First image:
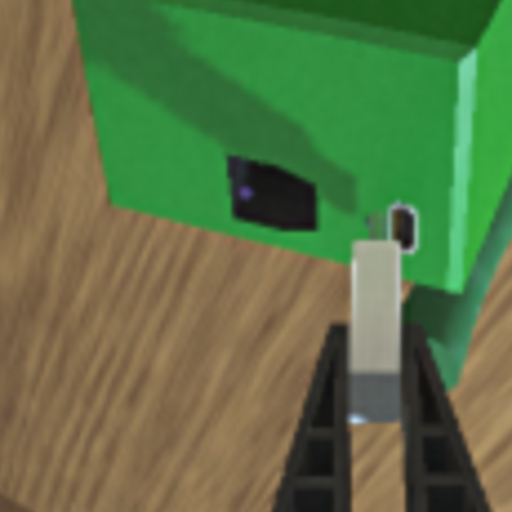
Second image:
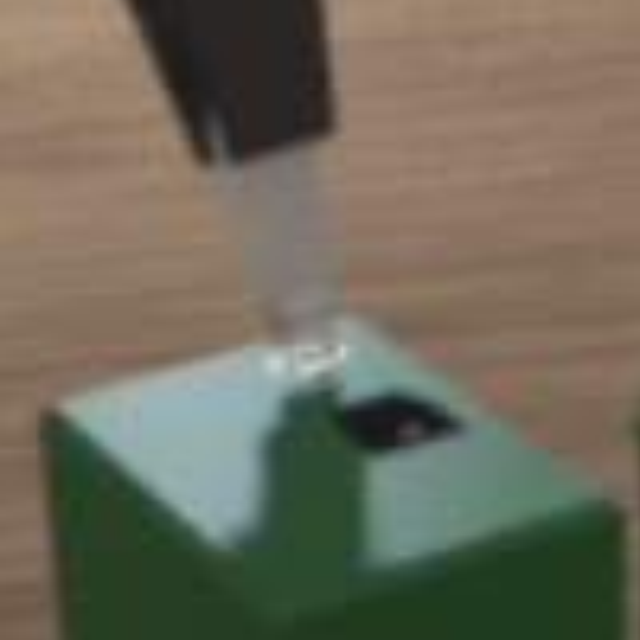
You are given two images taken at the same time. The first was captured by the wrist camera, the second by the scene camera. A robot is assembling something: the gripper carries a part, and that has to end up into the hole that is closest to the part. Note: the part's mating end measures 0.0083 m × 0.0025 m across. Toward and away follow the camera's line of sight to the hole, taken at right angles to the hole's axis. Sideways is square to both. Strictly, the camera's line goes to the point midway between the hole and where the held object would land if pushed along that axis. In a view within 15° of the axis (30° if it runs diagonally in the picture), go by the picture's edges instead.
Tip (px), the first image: [378, 232]
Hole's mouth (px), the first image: [402, 229]
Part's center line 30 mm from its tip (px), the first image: [375, 394]
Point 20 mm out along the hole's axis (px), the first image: [355, 325]
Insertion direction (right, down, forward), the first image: [0.28, -0.67, 0.68]
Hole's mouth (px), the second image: [308, 358]
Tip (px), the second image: [305, 344]
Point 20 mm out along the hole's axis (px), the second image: [300, 208]
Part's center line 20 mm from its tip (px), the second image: [271, 183]
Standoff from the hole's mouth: 3.4 mm
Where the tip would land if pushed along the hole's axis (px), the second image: [307, 369]
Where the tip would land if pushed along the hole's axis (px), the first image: [386, 217]
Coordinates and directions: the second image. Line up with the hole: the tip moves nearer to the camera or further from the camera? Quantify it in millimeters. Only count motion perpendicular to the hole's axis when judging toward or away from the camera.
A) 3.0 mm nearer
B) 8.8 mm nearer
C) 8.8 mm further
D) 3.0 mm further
D
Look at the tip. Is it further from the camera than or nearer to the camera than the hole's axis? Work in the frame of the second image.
Nearer
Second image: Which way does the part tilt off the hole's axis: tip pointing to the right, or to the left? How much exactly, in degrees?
Right, 9°
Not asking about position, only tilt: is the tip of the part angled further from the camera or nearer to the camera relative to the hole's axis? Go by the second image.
Nearer
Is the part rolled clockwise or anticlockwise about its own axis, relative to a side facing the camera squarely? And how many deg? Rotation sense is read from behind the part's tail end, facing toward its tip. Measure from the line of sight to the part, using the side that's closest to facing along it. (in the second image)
Unclear from this view: somewhere between 6° anticlockwise and 50° anticlockwise. I'd look again from closer, or from another side.
